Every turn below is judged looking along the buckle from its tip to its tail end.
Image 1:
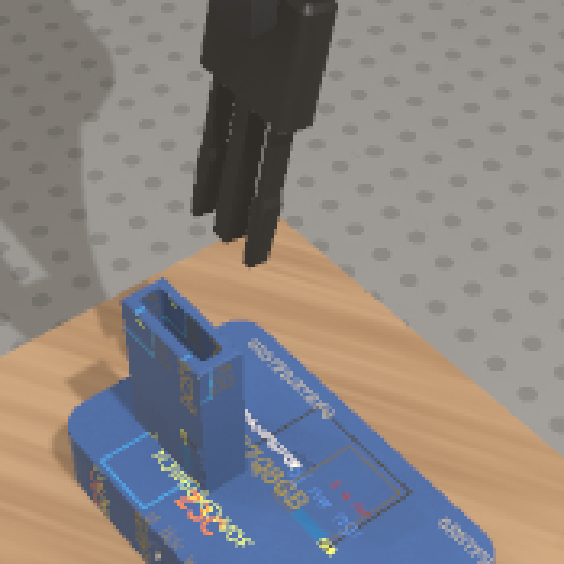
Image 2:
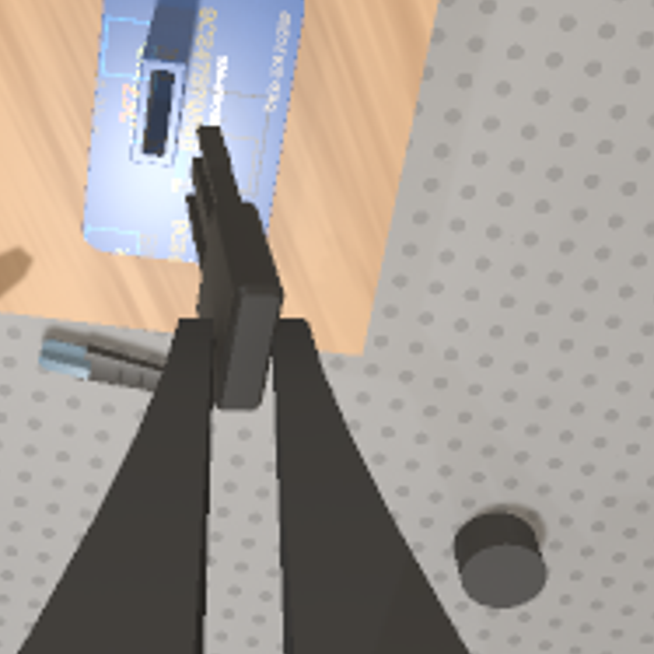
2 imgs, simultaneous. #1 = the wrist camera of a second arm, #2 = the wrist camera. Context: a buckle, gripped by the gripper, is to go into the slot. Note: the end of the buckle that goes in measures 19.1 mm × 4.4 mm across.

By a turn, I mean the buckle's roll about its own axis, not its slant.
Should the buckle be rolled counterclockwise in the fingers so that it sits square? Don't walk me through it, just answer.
No
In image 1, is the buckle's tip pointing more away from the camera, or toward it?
Away
